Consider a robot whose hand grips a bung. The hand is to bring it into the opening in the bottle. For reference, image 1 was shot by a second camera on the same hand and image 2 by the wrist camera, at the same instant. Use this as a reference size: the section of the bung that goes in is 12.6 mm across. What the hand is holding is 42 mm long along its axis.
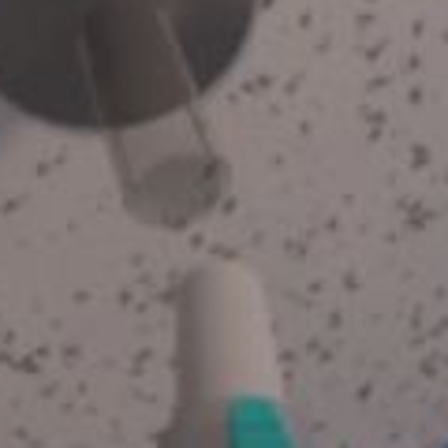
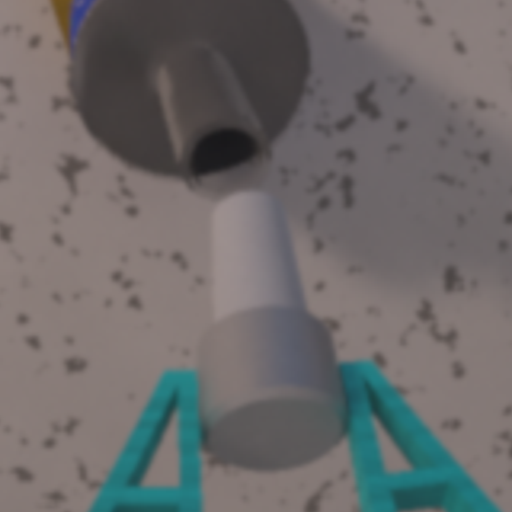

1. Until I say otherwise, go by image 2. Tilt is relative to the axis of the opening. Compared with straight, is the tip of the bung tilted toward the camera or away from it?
The tip is tilted 9.1° toward the camera.
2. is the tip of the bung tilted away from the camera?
no
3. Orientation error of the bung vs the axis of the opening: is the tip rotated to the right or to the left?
Right
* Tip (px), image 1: (218, 294)
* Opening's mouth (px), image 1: (177, 188)
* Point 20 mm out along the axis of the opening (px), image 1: (213, 283)
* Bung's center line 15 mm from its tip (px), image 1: (227, 371)
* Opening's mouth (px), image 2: (226, 161)
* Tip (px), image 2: (249, 219)
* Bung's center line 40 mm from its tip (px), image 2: (273, 422)
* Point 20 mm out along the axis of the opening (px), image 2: (247, 213)
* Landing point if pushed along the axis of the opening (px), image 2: (226, 161)
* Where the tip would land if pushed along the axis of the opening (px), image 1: (178, 188)
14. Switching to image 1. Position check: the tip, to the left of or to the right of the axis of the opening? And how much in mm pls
0 mm
